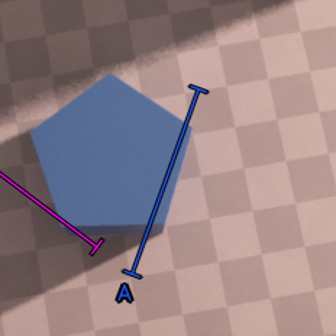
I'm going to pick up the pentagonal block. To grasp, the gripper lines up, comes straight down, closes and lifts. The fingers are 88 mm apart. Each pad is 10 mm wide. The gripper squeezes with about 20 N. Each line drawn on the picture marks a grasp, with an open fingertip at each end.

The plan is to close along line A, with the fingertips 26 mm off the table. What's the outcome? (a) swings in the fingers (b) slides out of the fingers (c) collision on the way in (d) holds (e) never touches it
d
